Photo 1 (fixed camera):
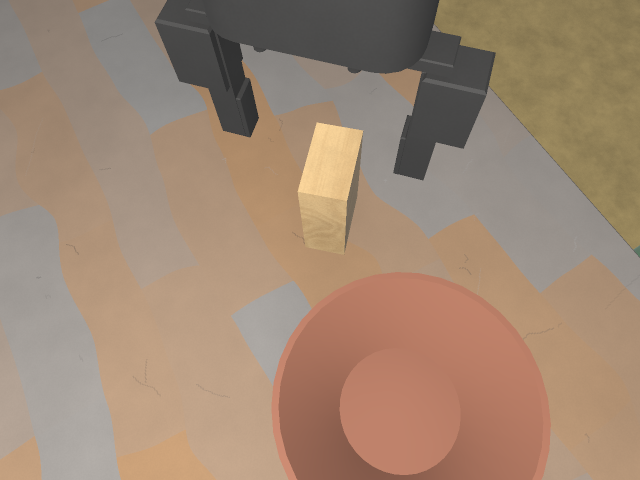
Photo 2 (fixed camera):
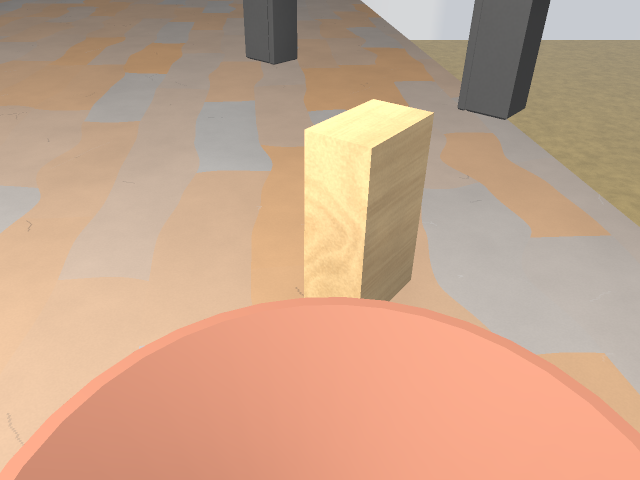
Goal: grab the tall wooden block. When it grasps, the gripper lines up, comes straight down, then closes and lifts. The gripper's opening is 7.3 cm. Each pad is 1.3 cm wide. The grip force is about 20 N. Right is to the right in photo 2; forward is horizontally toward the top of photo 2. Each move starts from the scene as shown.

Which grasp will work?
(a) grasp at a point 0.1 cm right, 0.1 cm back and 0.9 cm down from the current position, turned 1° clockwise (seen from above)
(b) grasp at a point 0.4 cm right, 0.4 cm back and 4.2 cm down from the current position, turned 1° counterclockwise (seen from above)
(b)

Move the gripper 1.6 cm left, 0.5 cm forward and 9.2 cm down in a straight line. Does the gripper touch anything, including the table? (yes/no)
yes

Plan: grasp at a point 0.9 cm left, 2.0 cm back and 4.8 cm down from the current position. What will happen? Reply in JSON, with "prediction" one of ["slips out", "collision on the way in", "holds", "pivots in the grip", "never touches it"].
{"prediction": "holds"}

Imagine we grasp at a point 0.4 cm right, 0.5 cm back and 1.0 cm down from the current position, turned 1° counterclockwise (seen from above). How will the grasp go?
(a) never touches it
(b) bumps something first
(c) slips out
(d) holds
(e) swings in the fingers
a

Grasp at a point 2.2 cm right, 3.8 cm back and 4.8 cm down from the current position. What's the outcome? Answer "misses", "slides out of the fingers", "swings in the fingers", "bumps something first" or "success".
bumps something first

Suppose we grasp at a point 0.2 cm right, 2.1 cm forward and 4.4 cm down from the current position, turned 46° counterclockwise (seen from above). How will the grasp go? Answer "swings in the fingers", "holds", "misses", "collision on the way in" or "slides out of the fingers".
slides out of the fingers

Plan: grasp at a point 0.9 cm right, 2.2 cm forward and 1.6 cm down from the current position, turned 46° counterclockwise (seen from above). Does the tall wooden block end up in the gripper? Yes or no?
No

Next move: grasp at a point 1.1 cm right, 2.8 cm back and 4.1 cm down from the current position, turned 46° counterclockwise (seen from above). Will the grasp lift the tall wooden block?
No
